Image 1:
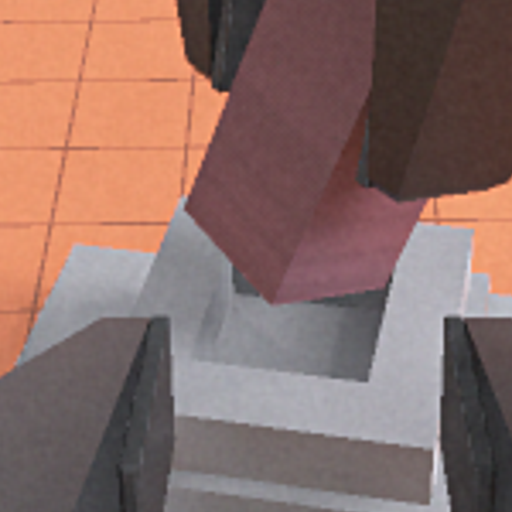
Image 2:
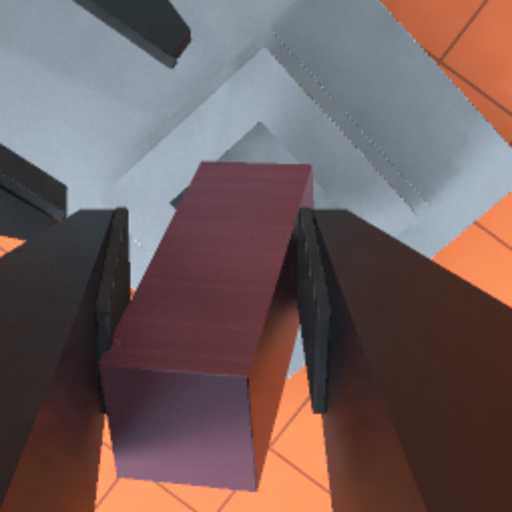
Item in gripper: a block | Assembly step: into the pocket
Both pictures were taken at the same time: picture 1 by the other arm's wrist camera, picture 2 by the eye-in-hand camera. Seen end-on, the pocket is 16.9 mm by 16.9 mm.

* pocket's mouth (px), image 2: (256, 207)
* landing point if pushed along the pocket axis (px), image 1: (285, 307)
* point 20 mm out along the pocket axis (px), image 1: (291, 140)

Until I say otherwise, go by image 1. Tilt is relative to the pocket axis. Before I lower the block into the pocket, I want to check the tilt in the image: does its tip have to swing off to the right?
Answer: Yes

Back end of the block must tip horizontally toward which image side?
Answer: Left
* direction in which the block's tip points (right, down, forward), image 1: [-0.36, 0.77, 0.53]
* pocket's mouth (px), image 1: (295, 310)
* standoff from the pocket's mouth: 7.3 mm
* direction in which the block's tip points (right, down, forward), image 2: [0.22, -0.49, 0.85]
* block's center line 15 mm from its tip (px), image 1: (344, 115)
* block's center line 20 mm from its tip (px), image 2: (227, 298)
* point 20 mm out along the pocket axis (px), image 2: (245, 230)
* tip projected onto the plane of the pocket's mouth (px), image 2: (262, 204)
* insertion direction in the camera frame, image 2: [0.10, -0.13, 0.99]
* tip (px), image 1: (283, 249)
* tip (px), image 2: (259, 211)
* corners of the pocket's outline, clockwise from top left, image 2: (169, 202), (260, 120), (344, 213), (251, 293)

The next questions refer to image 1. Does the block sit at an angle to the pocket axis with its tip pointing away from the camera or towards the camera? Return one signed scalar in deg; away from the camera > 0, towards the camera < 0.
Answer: -7

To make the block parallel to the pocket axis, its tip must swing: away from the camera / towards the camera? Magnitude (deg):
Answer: 7° away

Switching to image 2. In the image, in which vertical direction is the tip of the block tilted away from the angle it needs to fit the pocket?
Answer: Up

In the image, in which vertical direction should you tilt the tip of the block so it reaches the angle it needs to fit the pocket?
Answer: Down
